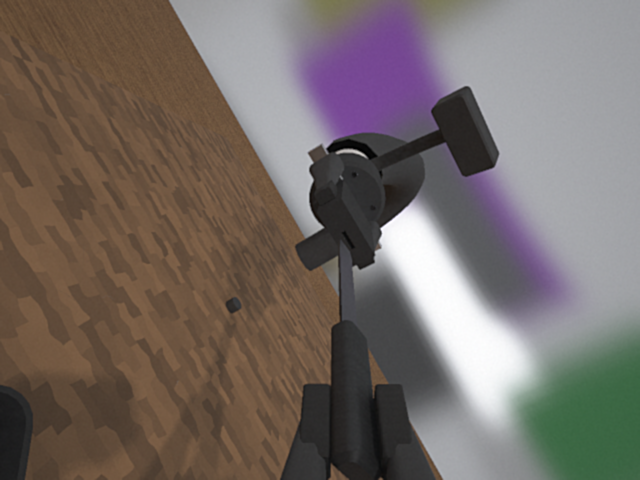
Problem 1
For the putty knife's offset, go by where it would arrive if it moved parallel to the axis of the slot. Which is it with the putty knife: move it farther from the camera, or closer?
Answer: Move it farther from the camera, 8.4 mm.

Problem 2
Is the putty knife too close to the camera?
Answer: Yes.

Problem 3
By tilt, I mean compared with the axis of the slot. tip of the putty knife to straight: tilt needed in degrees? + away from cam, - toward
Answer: +6°

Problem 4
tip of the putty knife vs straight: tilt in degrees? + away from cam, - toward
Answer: -6°

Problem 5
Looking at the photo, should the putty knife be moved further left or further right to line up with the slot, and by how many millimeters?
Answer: Further right, 2.3 mm

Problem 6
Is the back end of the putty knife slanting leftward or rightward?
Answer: It slants rightward.

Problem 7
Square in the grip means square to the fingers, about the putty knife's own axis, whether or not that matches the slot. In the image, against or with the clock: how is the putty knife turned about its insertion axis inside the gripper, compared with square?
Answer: against the clock

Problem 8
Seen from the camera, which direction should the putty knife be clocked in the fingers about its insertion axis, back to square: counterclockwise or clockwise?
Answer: clockwise

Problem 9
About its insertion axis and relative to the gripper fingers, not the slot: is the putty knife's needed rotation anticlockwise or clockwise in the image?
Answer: clockwise
